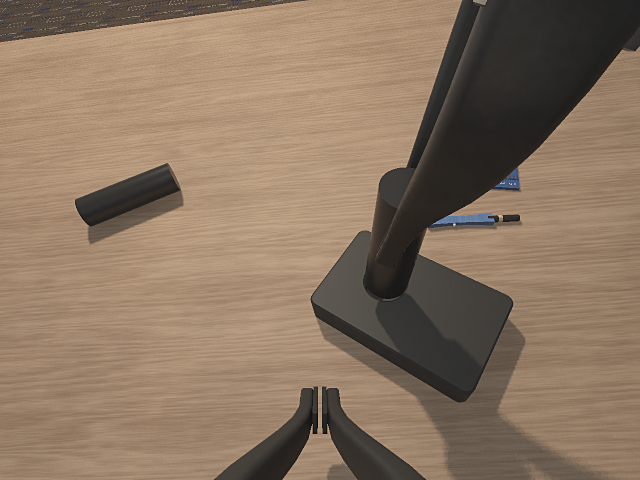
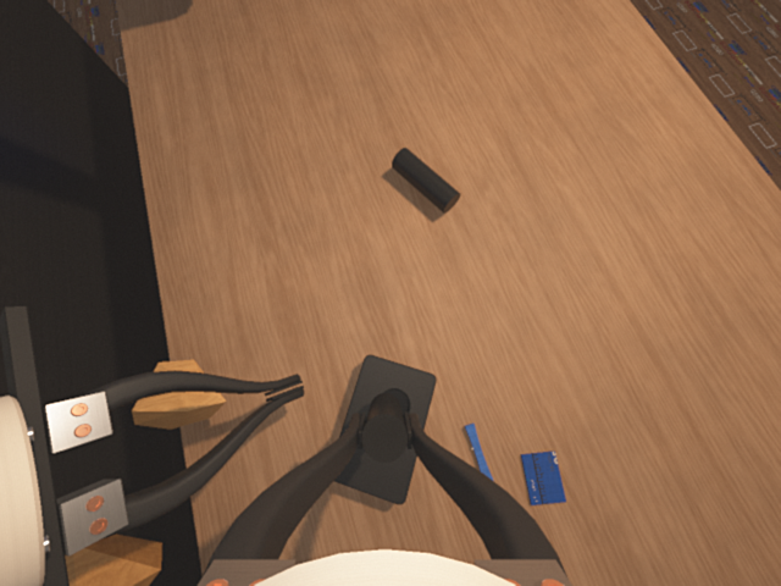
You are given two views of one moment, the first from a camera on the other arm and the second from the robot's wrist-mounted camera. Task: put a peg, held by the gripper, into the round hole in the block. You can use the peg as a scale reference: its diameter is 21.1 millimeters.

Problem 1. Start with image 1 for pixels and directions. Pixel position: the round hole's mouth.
(385, 281)
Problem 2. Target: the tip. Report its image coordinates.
(386, 279)
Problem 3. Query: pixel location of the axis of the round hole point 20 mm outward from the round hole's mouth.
(386, 261)
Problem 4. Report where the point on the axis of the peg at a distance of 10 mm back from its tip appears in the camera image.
(388, 268)
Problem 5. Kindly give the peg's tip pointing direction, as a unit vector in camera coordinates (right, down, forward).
[0.02, 0.58, 0.81]
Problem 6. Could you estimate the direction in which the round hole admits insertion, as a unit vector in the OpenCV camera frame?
[0.12, 0.58, 0.81]
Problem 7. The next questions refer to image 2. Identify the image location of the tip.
(385, 409)
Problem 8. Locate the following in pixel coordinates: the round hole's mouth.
(394, 405)
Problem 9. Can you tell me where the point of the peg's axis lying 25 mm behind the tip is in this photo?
(385, 417)
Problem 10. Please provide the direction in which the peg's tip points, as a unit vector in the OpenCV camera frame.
[0.01, 0.16, 0.99]
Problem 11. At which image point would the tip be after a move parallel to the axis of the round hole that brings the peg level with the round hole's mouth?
(386, 407)
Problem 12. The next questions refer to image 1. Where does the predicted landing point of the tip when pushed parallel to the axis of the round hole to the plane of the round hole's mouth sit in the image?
(385, 291)
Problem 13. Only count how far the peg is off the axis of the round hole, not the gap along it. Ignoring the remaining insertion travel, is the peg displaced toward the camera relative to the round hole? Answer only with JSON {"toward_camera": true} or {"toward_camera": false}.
{"toward_camera": true}
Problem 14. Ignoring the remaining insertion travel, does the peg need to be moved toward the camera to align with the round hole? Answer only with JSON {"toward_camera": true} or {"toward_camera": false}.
{"toward_camera": false}
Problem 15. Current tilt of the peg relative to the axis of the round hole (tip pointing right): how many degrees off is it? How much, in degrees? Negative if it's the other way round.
-6
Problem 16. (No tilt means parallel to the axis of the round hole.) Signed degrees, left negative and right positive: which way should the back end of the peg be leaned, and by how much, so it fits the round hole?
-6°
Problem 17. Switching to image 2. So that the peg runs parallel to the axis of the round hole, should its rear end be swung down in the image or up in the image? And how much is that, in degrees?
5° up
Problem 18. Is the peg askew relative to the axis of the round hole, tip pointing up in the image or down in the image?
Up
